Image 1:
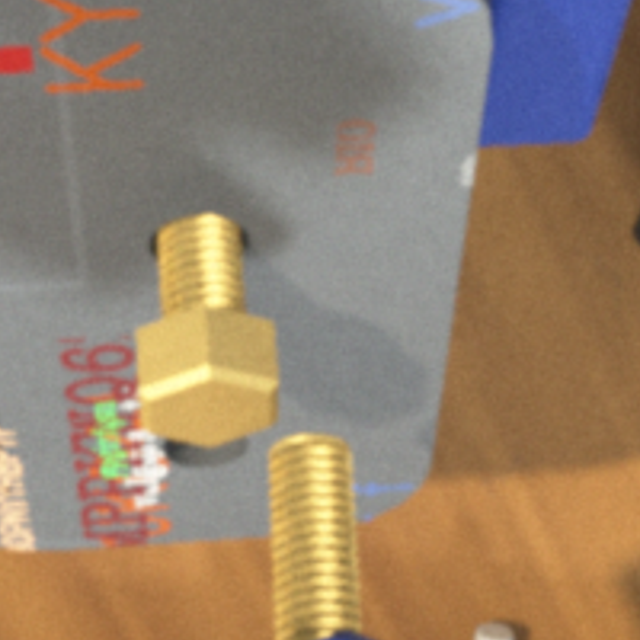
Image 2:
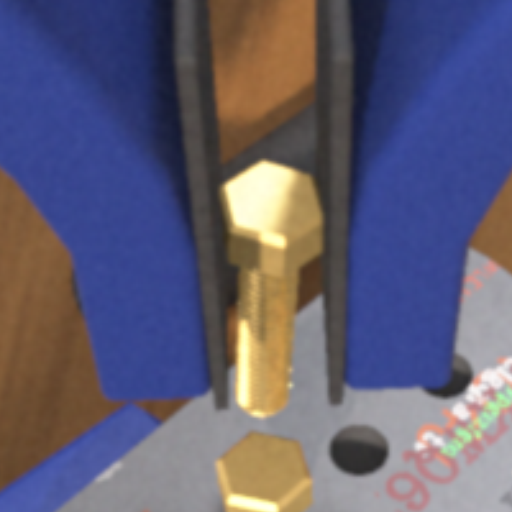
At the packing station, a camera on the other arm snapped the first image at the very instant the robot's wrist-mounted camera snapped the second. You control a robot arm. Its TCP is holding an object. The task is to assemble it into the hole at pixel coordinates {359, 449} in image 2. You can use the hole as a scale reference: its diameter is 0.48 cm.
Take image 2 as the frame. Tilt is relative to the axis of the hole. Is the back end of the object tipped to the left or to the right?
right

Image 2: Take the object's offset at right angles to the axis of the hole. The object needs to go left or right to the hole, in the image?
Right
